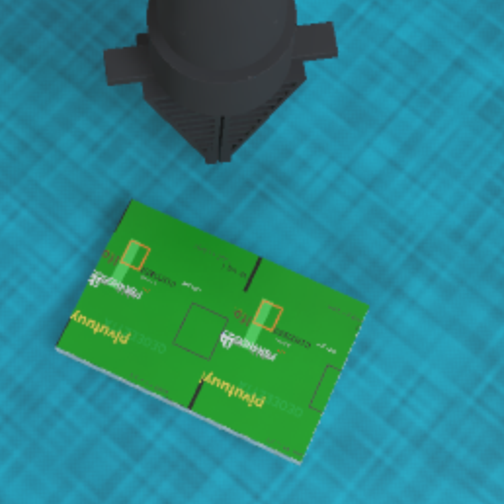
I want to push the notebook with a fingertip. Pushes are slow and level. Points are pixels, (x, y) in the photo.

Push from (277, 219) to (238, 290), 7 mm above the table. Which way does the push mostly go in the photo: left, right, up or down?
down

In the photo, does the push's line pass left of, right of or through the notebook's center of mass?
Through it

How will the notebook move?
It slides along with almost no turn.
